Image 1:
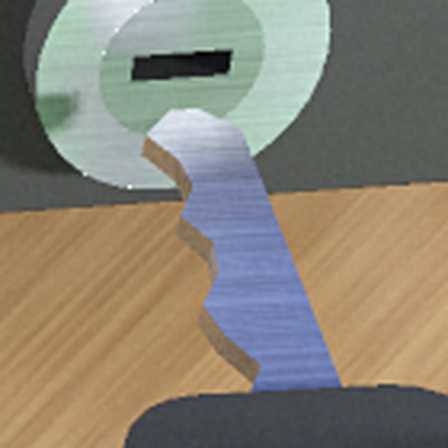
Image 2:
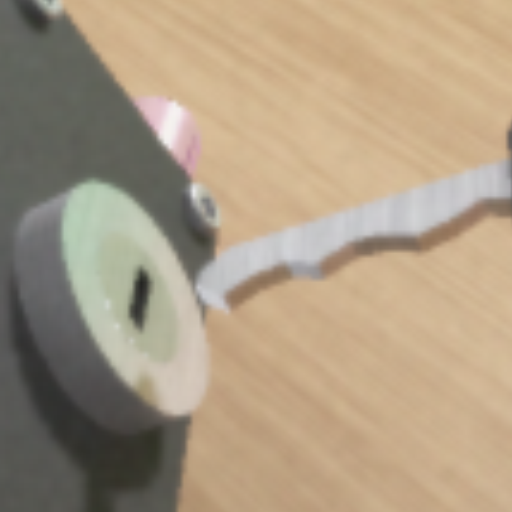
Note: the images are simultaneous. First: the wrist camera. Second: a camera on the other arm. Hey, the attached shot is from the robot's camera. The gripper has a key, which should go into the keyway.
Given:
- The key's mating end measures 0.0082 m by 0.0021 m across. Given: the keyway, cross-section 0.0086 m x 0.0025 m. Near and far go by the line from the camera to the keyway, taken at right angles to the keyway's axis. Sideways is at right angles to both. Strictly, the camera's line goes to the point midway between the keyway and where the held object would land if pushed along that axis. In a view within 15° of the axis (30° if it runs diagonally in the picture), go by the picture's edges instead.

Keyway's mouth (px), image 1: [181, 65]
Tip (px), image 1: [181, 119]
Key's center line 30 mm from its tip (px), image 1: [274, 376]
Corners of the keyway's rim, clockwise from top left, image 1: [133, 56], [233, 48], [228, 74], [129, 81]
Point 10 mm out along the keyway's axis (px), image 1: [209, 124]
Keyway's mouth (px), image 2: [139, 297]
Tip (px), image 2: [202, 288]
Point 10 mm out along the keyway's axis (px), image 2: [221, 259]
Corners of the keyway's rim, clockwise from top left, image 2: [138, 263], [151, 280], [141, 333], [127, 316]
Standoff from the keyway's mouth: 7 mm
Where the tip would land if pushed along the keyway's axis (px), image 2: [144, 315]
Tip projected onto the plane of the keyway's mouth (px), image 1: [162, 78]
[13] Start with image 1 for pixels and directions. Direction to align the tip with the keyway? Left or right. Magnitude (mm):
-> Right, 2 mm
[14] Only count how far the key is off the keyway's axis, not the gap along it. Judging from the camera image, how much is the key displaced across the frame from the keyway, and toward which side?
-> 2 mm toward the left
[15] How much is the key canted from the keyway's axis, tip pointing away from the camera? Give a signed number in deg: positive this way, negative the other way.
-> -8
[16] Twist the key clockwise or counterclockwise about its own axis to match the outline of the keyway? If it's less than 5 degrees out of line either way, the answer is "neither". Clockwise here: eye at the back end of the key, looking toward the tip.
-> neither
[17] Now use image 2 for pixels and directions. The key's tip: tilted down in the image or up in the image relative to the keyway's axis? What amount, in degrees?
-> Up, 7 degrees
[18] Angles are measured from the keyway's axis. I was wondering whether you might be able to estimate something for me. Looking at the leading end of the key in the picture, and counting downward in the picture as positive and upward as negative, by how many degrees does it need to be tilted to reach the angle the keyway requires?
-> +7°
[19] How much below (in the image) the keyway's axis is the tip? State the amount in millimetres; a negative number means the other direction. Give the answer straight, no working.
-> +2
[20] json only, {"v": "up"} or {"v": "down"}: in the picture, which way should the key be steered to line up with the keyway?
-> {"v": "up"}
